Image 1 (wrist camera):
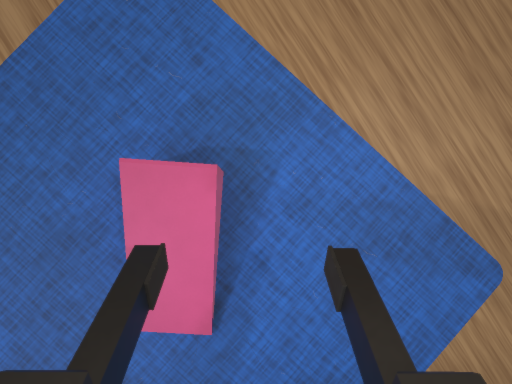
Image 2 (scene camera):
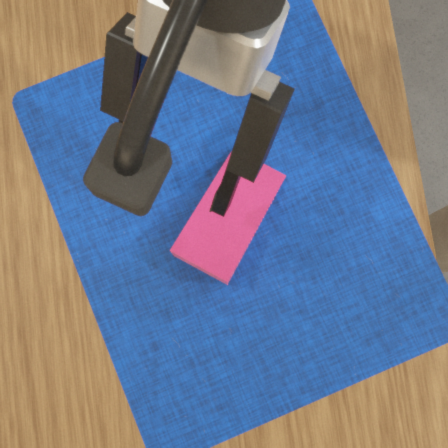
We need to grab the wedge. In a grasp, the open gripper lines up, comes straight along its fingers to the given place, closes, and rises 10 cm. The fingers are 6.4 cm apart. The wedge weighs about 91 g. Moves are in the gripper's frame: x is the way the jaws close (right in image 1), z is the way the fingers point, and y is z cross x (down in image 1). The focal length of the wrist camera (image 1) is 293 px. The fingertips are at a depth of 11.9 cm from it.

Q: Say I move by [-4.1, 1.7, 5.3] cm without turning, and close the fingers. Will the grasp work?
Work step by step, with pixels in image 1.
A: Open fingertips: [123, 216] and [233, 218]
Their height above the table: 1.1 cm
Way in: clear.
The fingers overlap it by 1.8 cm from their tips.
Width at the pads: 4.8 cm
Once gripped, the pads press on it head-on.
Weight: about 91 g
Center of mass: [175, 228]
The pads can hold that.
Answer: Yes

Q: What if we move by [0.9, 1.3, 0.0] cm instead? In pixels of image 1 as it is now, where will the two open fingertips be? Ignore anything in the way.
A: [191, 280] and [341, 282]

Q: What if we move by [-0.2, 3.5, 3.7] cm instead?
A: [186, 259] and [298, 261]

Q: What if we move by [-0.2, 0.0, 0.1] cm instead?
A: [161, 254] and [319, 256]

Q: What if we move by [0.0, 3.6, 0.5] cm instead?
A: [178, 306] and [312, 307]

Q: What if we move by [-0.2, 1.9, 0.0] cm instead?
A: [168, 288] and [315, 290]

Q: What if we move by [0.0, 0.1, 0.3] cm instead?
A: [169, 251] and [323, 253]

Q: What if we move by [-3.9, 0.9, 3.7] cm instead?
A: [112, 220] and [234, 222]
